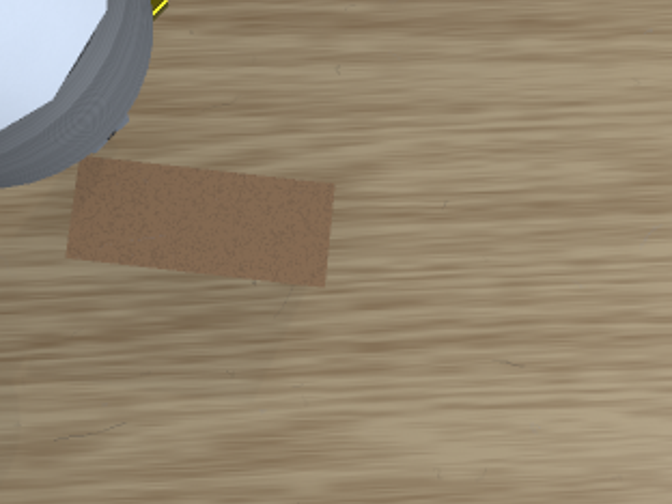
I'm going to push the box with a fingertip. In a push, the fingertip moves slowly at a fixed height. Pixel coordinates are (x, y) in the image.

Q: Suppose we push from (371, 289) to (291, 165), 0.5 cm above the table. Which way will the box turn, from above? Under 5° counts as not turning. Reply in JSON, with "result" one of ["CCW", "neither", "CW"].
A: {"result": "CCW"}

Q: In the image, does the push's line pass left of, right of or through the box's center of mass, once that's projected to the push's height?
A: Right of it

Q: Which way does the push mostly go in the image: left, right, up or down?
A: up
